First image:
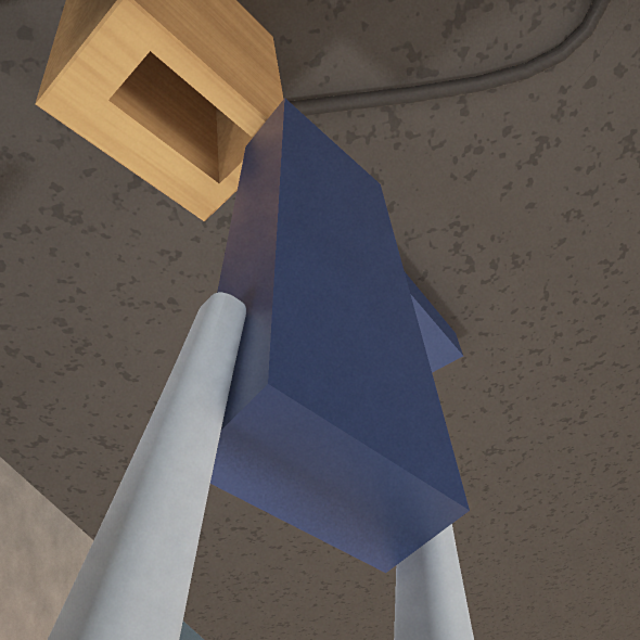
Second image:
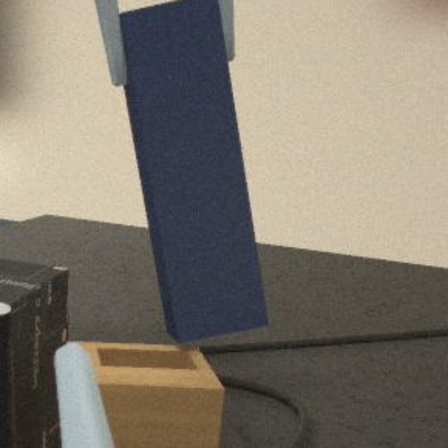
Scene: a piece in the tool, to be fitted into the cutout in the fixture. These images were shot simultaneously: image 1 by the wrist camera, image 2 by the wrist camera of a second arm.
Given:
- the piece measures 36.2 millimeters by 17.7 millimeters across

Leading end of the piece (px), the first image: (314, 165)
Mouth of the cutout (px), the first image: (187, 123)
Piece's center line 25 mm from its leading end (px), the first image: (316, 198)
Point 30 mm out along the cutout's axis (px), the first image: (187, 185)
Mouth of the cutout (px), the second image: (145, 358)
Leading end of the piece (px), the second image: (216, 329)
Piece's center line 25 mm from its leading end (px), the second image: (206, 270)
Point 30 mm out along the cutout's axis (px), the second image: (151, 285)
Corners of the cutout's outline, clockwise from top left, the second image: (96, 347), (187, 351), (198, 370), (100, 365)
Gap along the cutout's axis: 6.9 mm
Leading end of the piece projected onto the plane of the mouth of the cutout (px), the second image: (214, 344)
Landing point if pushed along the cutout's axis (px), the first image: (312, 152)

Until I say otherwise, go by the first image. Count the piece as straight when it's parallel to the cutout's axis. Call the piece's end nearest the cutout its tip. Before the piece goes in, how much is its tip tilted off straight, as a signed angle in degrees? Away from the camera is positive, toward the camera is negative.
+13°

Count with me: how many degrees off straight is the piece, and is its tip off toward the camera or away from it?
13 degrees, away from the camera.

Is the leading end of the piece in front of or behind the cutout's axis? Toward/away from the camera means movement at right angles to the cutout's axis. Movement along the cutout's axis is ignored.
Behind

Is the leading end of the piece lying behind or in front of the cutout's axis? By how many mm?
Behind, 10.6 mm

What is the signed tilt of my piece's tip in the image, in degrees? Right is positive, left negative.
5°

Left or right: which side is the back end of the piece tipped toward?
Left

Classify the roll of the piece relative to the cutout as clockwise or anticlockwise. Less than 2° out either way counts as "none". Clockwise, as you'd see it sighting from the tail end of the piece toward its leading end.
Anticlockwise

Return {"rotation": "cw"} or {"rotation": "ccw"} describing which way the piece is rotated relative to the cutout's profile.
{"rotation": "ccw"}

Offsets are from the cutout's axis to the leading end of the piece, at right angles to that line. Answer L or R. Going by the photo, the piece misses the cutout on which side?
R

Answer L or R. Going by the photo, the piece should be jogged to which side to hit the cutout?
L

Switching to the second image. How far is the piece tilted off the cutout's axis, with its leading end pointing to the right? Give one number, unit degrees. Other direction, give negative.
14

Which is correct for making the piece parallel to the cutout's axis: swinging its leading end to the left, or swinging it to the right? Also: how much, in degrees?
Left, 14°
